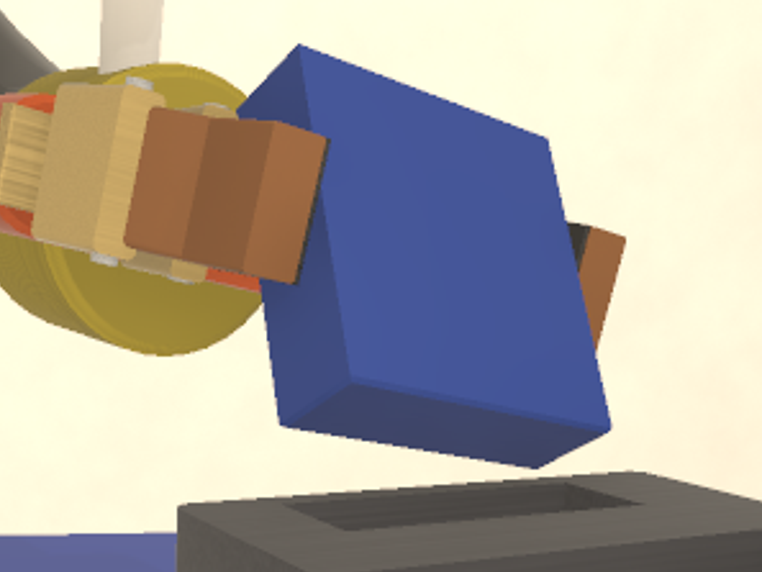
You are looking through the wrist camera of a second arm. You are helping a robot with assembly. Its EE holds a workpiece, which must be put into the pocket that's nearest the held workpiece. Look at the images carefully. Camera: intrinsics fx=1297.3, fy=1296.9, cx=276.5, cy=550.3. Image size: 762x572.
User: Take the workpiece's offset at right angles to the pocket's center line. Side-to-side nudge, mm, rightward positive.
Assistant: 3.2 mm
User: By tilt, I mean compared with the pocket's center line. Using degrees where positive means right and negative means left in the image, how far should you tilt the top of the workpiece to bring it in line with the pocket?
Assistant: 13°
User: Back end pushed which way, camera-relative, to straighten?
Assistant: Toward the camera.
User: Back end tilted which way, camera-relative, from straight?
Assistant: Away from the camera.
